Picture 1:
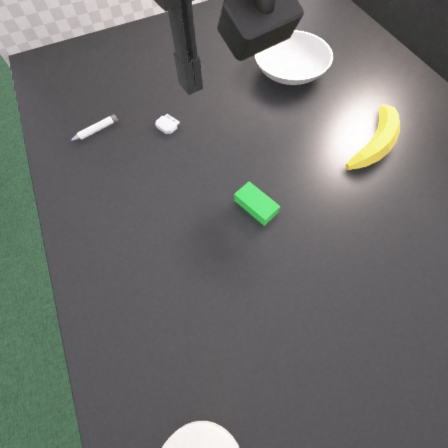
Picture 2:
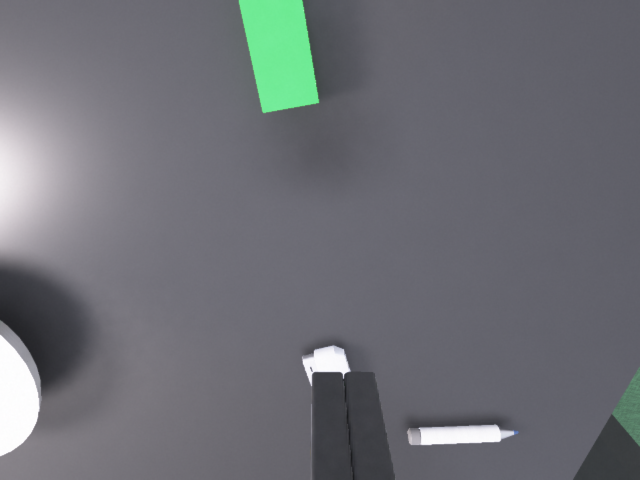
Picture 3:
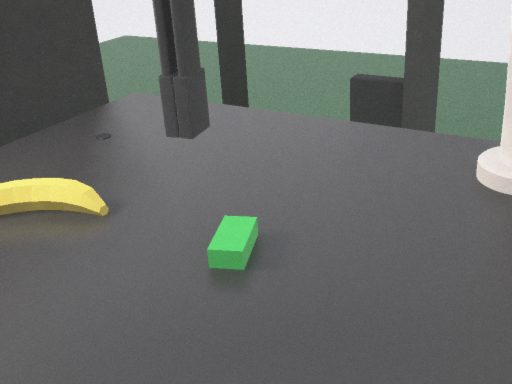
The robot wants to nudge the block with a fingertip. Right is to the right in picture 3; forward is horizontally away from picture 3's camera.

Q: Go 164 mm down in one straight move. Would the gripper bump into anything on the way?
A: Yes
